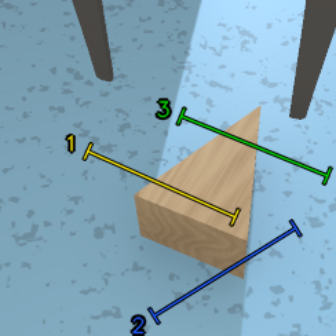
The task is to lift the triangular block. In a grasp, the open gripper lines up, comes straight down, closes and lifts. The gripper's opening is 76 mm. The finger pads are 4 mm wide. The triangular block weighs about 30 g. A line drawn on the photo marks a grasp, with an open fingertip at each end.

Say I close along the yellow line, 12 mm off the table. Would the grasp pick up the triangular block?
No
